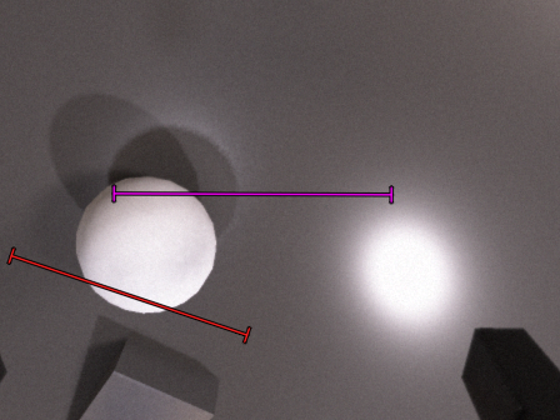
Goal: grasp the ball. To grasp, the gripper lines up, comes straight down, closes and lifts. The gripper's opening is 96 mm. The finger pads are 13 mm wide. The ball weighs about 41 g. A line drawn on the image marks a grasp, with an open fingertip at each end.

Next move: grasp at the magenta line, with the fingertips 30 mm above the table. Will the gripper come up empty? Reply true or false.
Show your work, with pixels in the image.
Open fingertips: [114, 193] and [391, 194]
Way in: a finger hits the ball at [105, 225].
Answer: true
